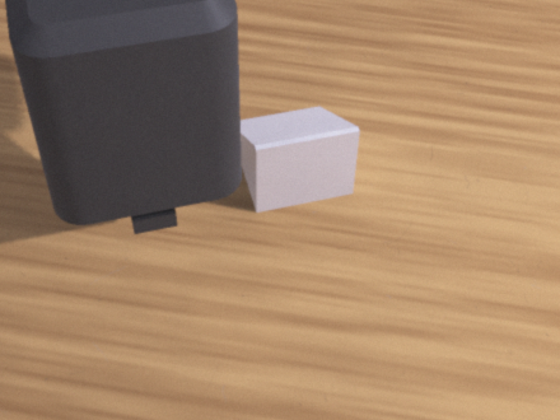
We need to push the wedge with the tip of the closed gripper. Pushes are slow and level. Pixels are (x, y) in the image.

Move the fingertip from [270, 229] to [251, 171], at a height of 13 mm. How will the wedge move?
It slides, and turns clockwise by about 40° (seen from above).

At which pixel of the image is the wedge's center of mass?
[294, 150]

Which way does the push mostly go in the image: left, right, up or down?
up
